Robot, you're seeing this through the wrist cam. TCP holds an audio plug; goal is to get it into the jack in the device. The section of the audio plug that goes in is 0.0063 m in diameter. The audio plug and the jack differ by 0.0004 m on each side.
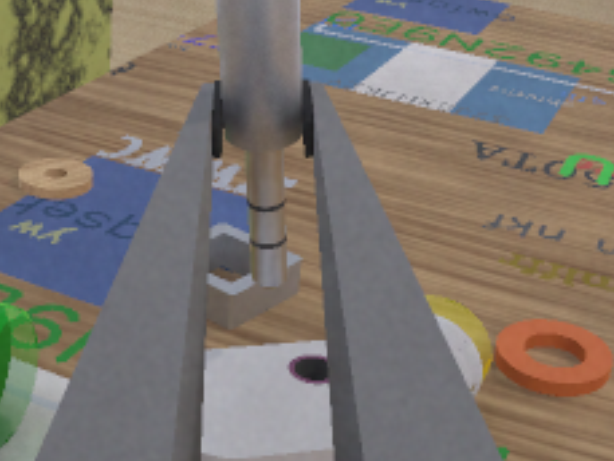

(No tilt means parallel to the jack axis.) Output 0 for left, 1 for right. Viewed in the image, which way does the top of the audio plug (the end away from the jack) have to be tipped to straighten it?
1
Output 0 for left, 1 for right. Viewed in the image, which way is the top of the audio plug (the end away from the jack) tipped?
0
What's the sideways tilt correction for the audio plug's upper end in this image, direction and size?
Right, 5.5°
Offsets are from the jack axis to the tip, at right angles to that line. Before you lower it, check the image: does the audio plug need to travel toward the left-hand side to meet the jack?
No
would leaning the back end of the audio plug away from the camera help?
yes
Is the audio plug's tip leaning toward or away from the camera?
It's leaning away from the camera.
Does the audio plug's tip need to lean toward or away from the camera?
It needs to lean toward the camera.
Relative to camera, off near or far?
Far
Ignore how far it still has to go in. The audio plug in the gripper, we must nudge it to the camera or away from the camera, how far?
To the camera, 10.1 mm.
